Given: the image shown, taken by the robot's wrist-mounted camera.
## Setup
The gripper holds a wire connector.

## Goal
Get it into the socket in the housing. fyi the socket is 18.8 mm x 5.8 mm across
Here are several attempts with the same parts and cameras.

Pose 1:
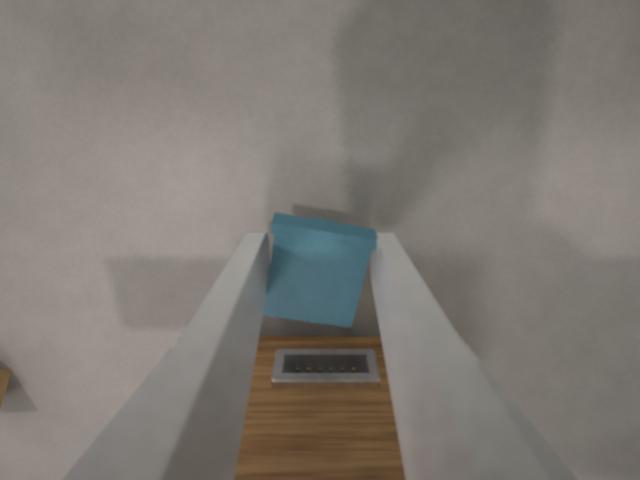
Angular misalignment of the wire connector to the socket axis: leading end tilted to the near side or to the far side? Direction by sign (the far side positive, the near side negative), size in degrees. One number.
-1.2
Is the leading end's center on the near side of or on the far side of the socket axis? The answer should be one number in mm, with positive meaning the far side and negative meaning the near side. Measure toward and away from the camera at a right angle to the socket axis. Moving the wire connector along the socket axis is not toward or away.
0
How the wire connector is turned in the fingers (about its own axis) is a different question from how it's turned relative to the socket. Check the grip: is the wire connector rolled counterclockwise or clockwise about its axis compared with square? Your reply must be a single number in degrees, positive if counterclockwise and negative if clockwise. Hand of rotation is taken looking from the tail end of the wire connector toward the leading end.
1.2
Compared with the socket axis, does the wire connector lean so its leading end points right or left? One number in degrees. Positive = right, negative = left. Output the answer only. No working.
-10.4
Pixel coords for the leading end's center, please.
(307, 315)
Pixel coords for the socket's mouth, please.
(325, 363)
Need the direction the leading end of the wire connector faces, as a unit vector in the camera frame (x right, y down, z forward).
[-0.18, 0.90, 0.40]

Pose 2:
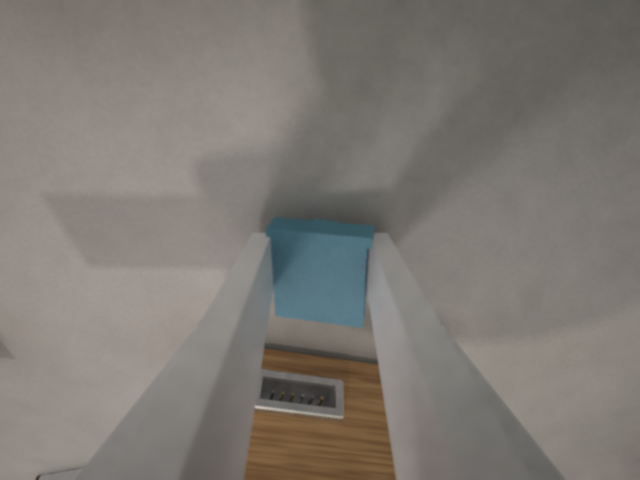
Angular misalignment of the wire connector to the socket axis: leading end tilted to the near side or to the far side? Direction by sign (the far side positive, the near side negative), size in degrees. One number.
-12.7
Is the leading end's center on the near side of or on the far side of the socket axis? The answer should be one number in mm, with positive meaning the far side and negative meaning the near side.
3
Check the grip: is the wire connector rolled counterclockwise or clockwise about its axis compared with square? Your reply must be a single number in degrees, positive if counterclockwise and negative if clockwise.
-12.1
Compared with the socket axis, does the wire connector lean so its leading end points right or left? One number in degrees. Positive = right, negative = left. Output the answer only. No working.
16.0
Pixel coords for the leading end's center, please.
(320, 315)
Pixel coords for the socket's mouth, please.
(299, 392)
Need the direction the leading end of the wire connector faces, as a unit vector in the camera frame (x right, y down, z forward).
[0.00, 0.90, 0.44]

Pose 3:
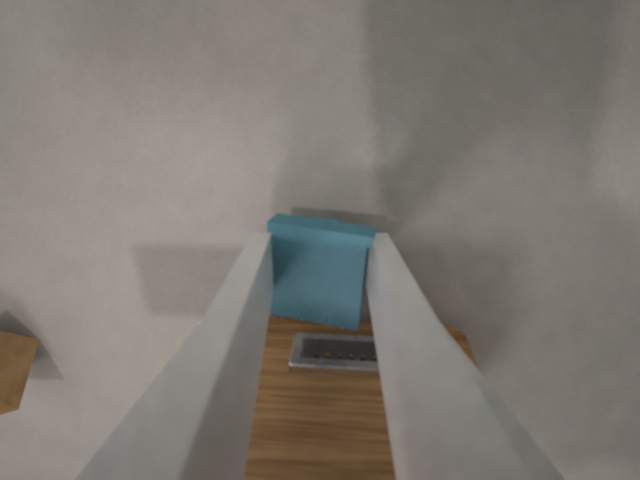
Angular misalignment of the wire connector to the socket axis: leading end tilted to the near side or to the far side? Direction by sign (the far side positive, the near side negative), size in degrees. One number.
-5.5
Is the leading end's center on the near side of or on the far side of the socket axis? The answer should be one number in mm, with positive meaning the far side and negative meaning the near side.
1
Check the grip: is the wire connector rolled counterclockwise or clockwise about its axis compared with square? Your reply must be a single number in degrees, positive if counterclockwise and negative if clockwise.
-14.5
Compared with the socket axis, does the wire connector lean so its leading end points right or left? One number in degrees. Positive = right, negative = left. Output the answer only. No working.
-3.3
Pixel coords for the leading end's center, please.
(315, 316)
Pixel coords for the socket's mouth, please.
(345, 349)
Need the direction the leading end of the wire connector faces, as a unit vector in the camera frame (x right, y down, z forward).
[-0.06, 0.92, 0.38]

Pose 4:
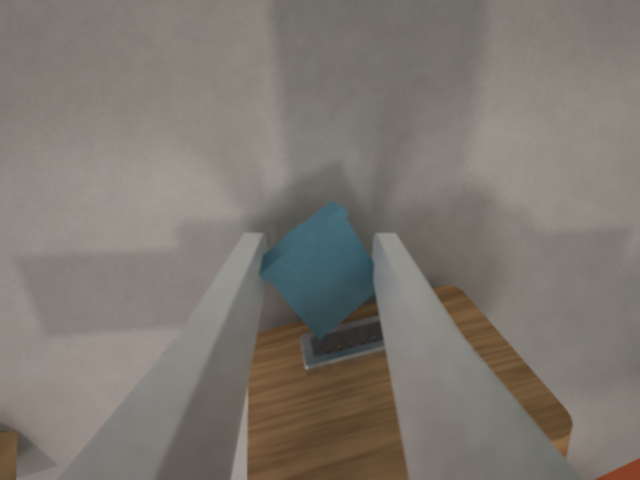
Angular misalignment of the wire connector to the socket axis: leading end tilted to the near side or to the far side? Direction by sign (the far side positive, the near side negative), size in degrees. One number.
2.6
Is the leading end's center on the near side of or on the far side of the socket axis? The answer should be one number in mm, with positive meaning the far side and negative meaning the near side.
3
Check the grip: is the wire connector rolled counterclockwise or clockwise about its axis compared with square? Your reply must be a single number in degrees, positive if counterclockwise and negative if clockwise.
26.6
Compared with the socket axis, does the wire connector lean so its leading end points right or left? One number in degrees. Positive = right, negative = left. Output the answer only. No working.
20.3
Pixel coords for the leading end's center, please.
(348, 306)
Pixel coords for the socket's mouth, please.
(355, 336)
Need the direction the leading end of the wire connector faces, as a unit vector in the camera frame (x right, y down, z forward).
[0.51, 0.73, 0.46]

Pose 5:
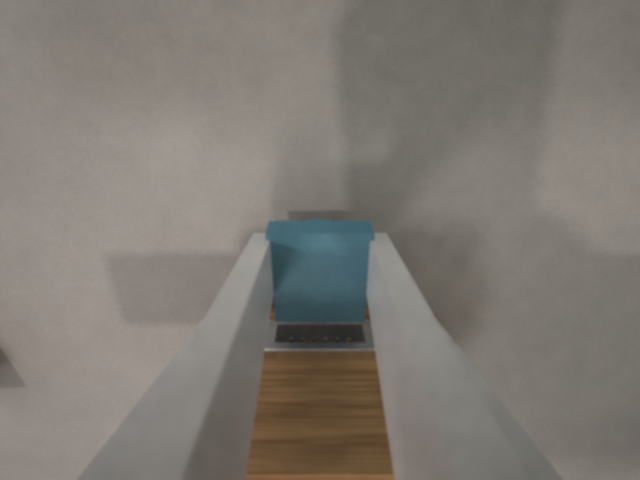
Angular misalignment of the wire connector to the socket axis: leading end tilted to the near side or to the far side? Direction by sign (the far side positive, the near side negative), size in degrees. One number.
0.0
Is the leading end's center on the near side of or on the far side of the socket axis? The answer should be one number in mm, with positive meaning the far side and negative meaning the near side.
0
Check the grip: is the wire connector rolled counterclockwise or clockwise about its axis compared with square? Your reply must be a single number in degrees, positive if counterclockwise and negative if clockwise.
0.0
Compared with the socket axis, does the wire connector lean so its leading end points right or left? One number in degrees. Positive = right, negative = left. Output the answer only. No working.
0.0
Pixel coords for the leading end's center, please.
(320, 315)
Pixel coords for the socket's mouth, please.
(320, 333)
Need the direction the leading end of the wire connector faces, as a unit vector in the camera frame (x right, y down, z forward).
[0.00, 0.90, 0.44]

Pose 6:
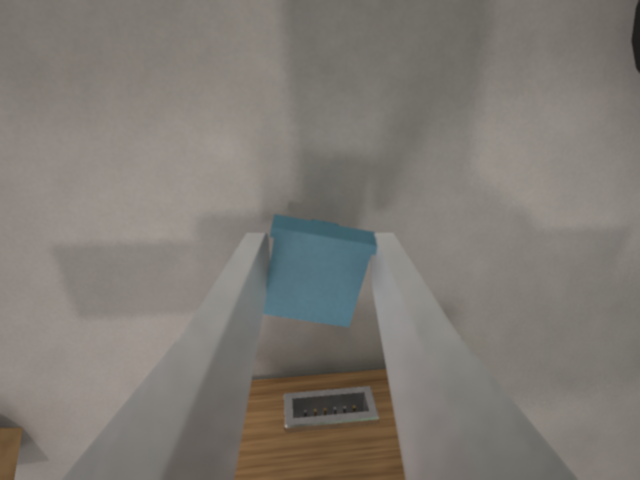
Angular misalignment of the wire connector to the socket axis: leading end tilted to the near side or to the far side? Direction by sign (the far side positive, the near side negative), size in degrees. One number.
0.8
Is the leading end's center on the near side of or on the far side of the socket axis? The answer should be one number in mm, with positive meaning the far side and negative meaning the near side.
-2
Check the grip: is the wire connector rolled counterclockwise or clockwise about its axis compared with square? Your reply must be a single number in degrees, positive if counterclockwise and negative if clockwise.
-0.1
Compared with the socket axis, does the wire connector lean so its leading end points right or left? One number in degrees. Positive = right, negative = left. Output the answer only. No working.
-11.1
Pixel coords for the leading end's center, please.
(305, 313)
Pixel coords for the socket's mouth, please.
(330, 404)
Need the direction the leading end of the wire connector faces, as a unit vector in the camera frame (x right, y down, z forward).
[-0.19, 0.86, 0.47]

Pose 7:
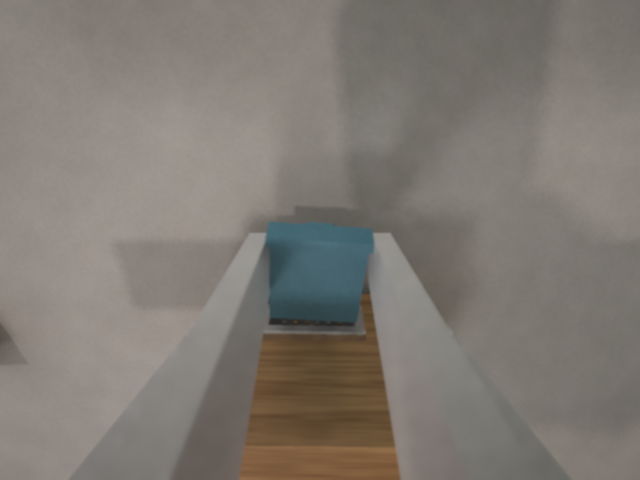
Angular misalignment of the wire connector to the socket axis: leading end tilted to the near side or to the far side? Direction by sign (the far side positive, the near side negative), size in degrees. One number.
5.2
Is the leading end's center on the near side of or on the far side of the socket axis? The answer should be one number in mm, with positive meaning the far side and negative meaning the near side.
-3
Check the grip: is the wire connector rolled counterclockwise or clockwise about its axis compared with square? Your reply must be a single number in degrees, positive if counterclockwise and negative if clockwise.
-0.3
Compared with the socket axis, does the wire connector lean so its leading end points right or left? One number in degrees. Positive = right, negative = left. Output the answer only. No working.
-3.0
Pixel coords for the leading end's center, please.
(313, 312)
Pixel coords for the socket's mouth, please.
(312, 316)
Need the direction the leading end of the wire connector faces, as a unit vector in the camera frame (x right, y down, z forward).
[-0.07, 0.83, 0.55]

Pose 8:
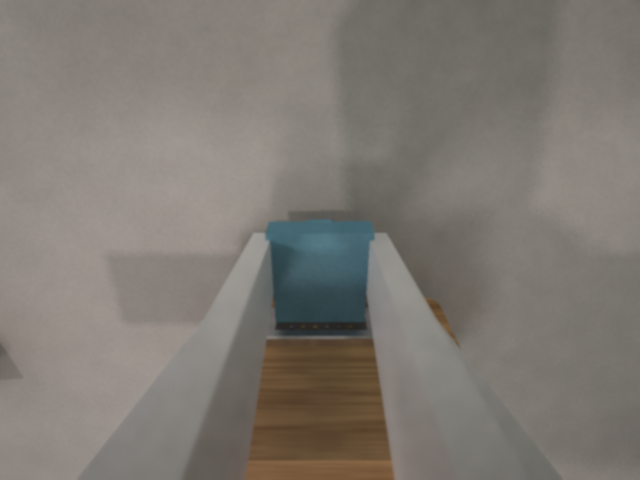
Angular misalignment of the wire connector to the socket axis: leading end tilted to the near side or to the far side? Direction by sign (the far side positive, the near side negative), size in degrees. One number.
0.1
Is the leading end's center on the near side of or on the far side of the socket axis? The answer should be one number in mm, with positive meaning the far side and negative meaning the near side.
0
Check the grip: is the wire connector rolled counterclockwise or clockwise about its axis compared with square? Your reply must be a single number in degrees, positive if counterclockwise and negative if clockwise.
0.0
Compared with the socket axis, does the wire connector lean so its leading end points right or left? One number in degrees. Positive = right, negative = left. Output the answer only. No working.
0.1
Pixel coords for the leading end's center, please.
(320, 315)
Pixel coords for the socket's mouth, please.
(321, 320)
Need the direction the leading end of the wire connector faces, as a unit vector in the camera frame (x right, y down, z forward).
[0.00, 0.89, 0.45]
